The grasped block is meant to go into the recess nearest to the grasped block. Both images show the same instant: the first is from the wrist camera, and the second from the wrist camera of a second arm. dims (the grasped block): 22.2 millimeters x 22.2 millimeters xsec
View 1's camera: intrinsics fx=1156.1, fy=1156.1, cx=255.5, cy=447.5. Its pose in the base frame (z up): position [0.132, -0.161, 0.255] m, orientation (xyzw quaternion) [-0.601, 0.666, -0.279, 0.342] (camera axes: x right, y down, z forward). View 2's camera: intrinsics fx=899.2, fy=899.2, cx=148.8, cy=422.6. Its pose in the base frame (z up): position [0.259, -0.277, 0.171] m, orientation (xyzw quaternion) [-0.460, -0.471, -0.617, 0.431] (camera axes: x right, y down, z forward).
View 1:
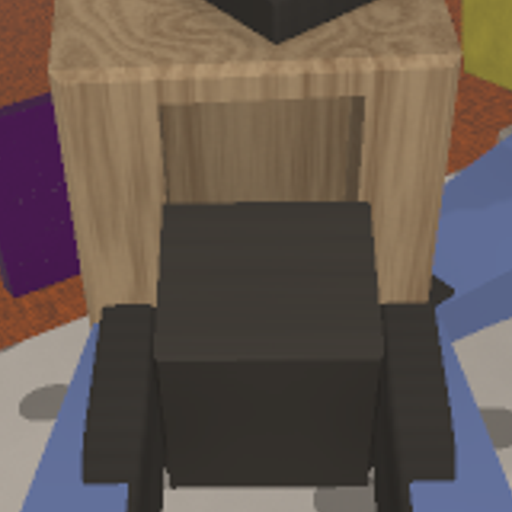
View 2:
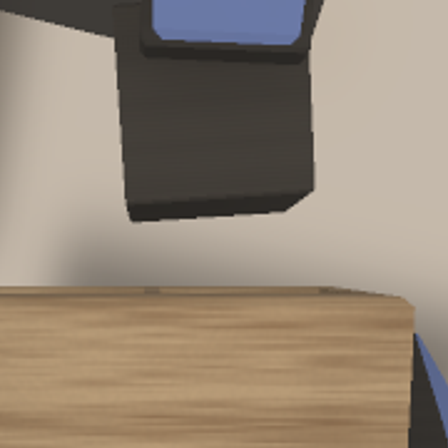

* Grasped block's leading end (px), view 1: [266, 274]
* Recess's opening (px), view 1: [262, 185]
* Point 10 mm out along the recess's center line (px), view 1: [268, 240]
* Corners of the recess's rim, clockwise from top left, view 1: [157, 104], [365, 95], [354, 256], [171, 265]
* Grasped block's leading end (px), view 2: [213, 209]
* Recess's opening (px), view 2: [248, 290]
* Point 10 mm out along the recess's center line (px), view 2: [249, 212]
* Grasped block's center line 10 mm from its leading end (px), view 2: [209, 129]
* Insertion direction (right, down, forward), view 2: [0.00, 0.98, 0.18]
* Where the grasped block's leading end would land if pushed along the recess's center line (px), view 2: [212, 290]
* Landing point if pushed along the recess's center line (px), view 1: [260, 217]

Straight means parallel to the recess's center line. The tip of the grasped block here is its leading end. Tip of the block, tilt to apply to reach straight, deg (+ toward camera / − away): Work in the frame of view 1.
-4°

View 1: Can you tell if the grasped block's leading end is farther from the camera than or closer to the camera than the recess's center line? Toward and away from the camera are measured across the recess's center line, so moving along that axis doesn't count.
Farther

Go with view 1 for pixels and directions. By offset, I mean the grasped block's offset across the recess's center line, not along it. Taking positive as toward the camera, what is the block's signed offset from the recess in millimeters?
-5 mm

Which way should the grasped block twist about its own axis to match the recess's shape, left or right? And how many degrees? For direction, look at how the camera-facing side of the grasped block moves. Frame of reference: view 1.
0°

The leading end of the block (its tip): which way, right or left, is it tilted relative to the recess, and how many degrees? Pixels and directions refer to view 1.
Right, 3°

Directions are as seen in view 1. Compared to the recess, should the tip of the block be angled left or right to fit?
Left.
